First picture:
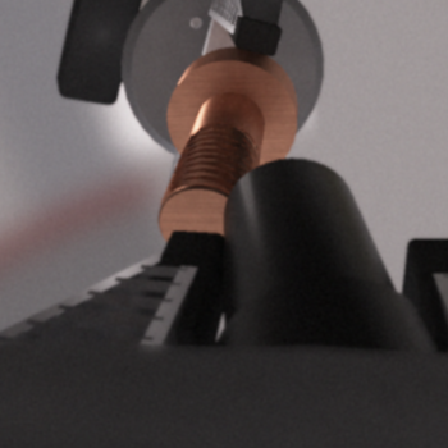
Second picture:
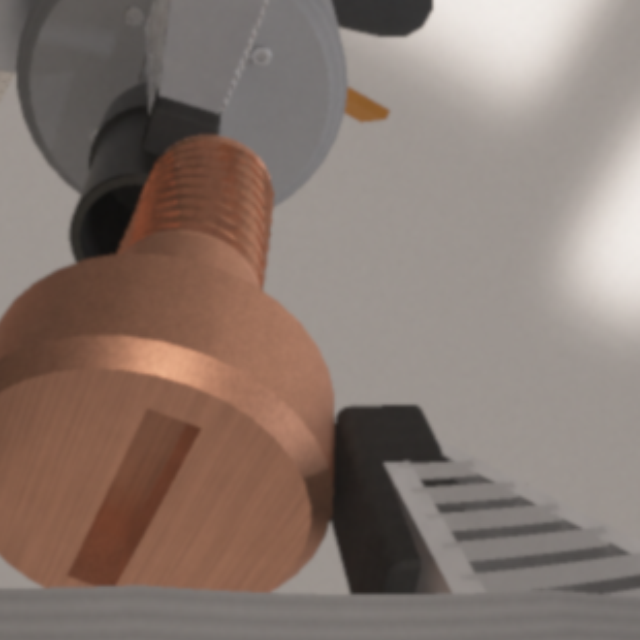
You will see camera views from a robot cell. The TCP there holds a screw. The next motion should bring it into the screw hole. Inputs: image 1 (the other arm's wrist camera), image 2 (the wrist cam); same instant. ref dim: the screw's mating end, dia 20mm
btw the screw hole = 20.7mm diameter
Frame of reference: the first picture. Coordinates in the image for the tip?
(202, 227)

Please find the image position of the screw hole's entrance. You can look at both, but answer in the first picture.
(290, 217)

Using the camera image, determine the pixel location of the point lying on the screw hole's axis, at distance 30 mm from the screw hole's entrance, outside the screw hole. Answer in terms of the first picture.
(276, 154)

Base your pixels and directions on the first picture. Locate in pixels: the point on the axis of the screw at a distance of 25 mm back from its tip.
(218, 169)

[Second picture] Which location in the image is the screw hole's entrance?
(138, 239)

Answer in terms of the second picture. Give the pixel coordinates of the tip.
(211, 190)

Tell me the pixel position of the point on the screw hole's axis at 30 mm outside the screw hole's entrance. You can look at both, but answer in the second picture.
(121, 324)

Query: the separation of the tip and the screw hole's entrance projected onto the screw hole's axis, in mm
11.3

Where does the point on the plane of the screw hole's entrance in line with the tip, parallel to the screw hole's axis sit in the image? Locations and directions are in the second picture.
(211, 166)

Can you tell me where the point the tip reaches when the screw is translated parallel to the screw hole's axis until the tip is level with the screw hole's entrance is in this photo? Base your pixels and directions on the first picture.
(200, 256)

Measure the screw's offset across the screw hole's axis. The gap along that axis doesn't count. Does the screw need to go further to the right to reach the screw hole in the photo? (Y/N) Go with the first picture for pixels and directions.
Y

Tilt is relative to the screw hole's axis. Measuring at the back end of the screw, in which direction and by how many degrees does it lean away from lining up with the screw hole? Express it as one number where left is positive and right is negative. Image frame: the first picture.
-7°

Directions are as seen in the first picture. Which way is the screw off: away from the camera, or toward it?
away

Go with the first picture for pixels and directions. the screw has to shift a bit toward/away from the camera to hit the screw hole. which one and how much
toward, 7.5 mm

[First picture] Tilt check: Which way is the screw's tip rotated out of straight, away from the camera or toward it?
The tip is rotated 4° away from the camera.
